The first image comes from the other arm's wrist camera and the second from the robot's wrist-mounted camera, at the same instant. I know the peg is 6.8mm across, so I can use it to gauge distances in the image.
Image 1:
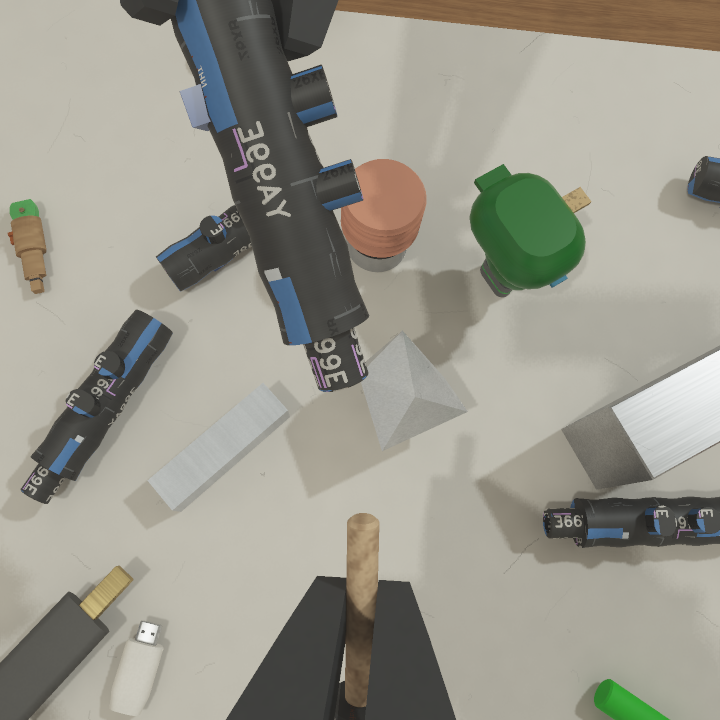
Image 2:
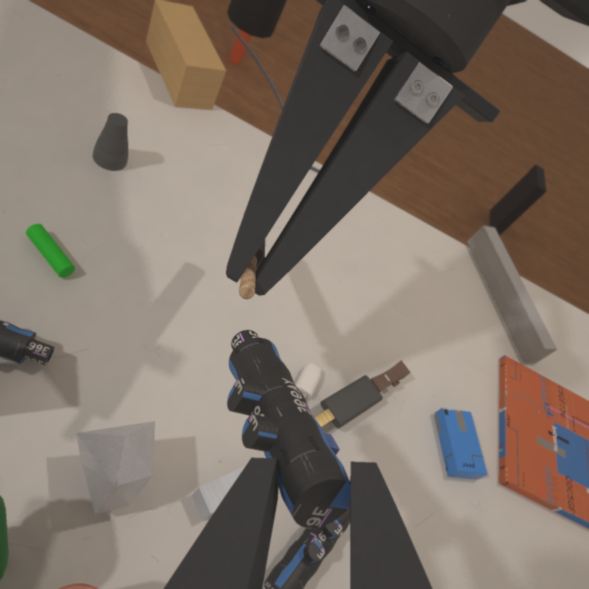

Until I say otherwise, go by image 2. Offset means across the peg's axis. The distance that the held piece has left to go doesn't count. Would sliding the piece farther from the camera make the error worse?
Yes

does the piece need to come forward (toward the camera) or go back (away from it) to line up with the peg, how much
forward, 9.4 mm

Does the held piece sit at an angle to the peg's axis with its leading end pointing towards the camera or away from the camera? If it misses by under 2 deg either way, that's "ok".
towards

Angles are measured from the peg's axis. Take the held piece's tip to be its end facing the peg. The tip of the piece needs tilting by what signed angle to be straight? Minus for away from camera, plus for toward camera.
-5°

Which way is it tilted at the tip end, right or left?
left

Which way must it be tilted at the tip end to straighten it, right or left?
right

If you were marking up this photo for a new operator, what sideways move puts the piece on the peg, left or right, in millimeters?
Left, 1.4 mm

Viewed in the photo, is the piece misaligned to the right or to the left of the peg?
Right
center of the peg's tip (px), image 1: x=363, y=518
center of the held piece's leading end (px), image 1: x=343, y=381
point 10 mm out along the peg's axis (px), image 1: x=364, y=474
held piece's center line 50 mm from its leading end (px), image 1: x=265, y=144
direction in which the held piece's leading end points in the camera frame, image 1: [0.30, 0.92, 0.26]
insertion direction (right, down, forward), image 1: [-0.02, 0.97, 0.24]
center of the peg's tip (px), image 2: x=246, y=292
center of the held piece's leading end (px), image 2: x=245, y=341
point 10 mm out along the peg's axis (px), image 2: x=245, y=301
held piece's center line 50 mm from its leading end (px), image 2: x=286, y=428
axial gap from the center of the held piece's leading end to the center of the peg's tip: 27.4 mm
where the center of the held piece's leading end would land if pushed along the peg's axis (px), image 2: x=247, y=313
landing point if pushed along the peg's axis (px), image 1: x=342, y=500

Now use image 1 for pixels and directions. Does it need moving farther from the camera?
No.
